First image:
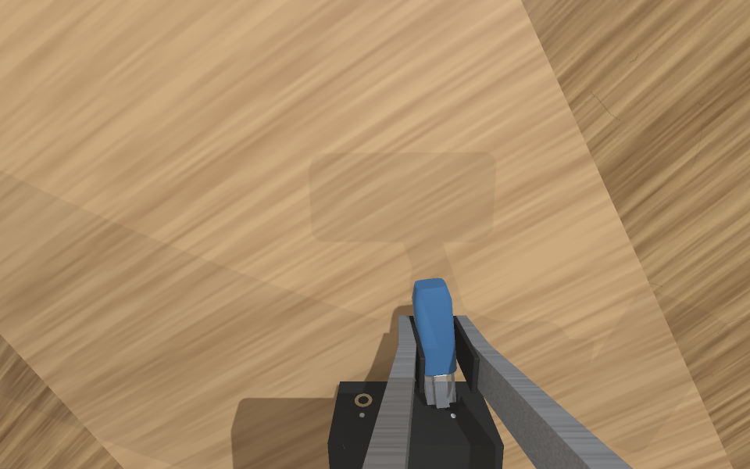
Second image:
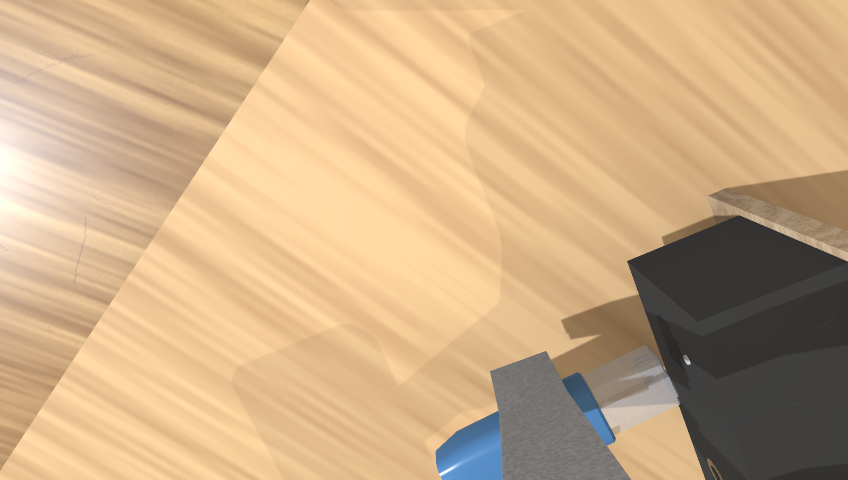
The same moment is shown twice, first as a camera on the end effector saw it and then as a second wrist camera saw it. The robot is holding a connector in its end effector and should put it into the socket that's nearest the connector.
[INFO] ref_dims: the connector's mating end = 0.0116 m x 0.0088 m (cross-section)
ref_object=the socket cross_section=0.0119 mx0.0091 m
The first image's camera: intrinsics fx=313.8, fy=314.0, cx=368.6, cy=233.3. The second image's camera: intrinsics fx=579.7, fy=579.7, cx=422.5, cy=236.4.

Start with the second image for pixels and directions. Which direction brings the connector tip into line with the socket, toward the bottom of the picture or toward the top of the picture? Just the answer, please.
Up

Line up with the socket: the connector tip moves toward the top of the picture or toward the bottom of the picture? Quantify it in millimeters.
Up, 5.6 mm

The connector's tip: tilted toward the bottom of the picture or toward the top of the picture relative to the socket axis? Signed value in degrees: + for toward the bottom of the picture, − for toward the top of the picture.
-4

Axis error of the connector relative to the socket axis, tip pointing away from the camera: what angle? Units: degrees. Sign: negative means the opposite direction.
-3

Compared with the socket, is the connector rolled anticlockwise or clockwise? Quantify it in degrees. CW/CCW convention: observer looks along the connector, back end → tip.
Anticlockwise, 3°
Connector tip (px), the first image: (440, 398)
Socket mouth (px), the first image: (449, 400)
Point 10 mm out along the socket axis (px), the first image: (449, 380)
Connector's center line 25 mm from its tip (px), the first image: (435, 344)
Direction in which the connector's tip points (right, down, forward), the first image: [0.13, 0.97, 0.22]
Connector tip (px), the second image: (663, 373)
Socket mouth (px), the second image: (669, 340)
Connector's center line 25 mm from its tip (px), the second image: (555, 425)
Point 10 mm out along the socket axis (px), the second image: (624, 358)
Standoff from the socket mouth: 4.2 mm
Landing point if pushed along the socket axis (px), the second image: (682, 365)
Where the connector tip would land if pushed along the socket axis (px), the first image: (440, 406)

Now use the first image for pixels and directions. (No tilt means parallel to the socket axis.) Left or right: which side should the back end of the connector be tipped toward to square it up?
Right

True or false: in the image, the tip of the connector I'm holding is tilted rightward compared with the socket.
True
